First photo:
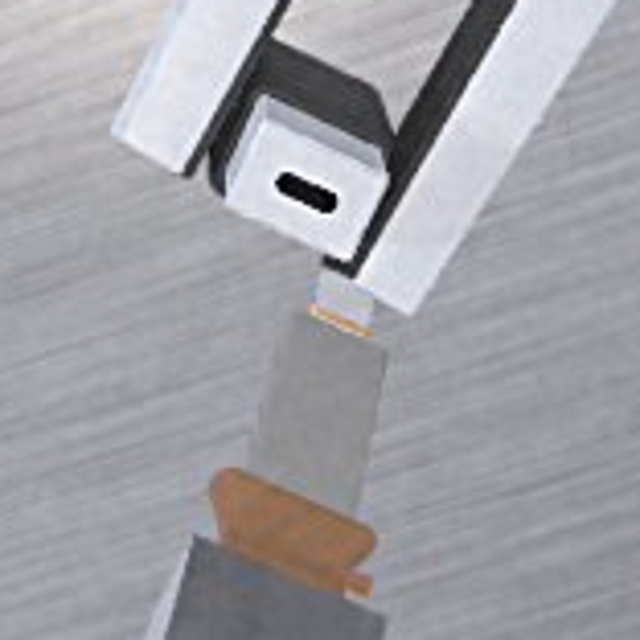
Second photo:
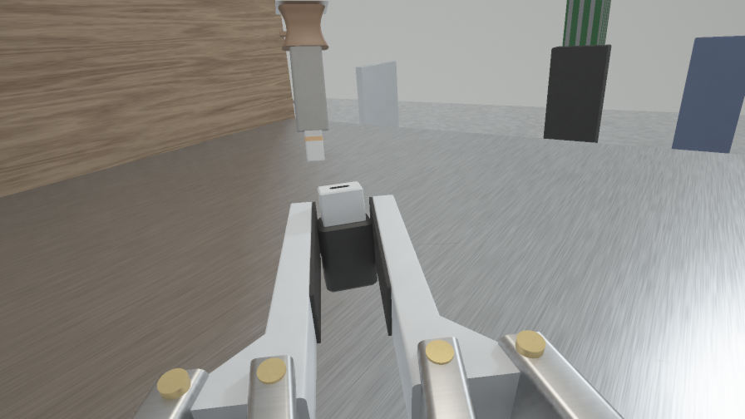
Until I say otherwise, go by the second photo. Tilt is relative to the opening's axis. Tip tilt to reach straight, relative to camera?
17° away from the camera.
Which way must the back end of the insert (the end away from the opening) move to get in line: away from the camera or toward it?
Toward it
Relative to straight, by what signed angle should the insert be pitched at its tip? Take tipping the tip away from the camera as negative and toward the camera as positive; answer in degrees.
-17°
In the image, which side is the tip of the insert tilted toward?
Left
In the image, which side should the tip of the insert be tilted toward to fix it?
Right
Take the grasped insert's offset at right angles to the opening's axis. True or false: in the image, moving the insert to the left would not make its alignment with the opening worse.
False
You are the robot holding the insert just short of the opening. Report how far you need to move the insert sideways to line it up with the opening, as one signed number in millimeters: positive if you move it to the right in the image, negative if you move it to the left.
+5.2 mm
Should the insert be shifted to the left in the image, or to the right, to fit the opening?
It should be shifted to the right.
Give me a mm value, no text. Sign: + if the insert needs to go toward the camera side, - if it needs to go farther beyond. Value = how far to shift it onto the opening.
3.3
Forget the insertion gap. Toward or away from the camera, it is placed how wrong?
Too far away from the camera
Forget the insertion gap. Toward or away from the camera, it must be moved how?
Toward the camera
